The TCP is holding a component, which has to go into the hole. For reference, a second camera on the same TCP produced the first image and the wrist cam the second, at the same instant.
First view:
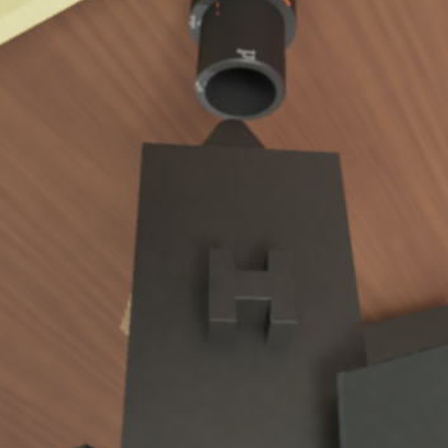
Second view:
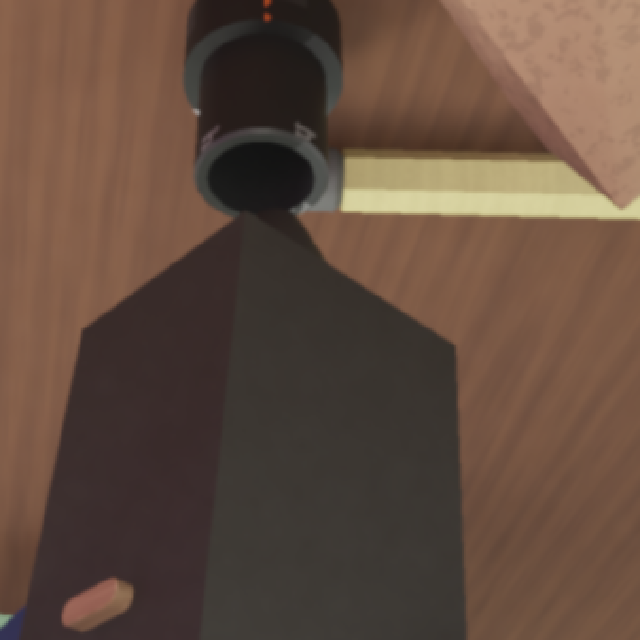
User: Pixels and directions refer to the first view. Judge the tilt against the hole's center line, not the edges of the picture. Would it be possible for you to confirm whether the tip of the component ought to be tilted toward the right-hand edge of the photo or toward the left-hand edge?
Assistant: It ought to be tilted toward the right-hand edge.

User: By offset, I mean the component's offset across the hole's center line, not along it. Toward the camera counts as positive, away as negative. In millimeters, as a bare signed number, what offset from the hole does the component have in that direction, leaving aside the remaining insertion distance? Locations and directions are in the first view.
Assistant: -1

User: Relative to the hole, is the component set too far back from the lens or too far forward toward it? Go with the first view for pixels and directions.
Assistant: Too far back from the lens, 1 mm.
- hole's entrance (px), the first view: (240, 92)
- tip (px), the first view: (231, 129)
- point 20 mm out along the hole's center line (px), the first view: (237, 189)
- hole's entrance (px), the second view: (261, 179)
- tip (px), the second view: (277, 225)
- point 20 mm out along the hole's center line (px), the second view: (258, 324)
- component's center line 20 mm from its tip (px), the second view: (264, 379)
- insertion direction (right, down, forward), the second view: [0.01, -0.75, 0.66]
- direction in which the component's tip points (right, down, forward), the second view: [0.07, -0.75, 0.66]
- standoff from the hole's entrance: 7 mm
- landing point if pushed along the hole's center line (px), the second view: (277, 177)
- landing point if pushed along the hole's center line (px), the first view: (233, 97)
